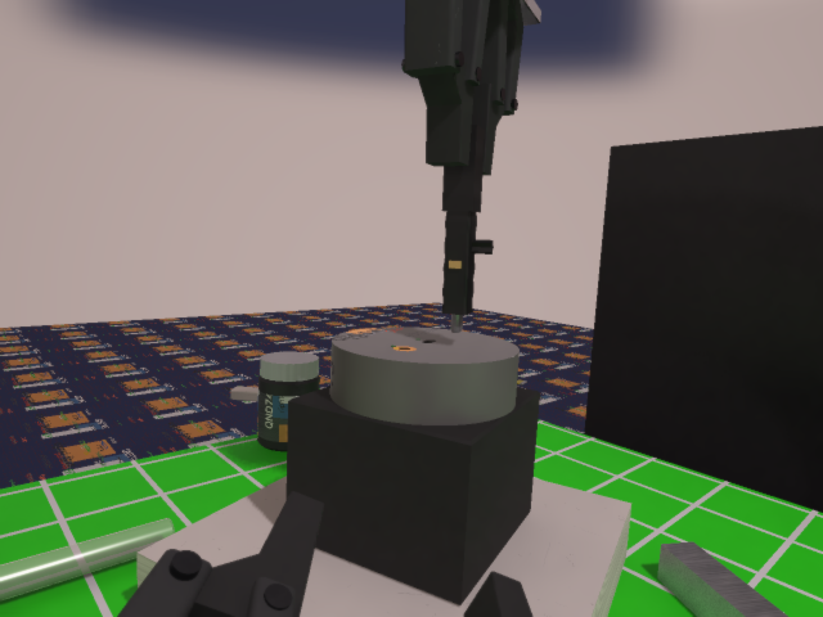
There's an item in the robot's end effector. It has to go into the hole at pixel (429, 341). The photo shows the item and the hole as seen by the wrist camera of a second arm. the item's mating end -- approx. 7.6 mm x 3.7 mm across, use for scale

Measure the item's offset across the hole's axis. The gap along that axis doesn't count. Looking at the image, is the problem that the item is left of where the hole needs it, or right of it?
It's right of it.

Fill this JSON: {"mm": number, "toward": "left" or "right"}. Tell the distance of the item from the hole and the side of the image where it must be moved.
{"mm": 10.8, "toward": "left"}
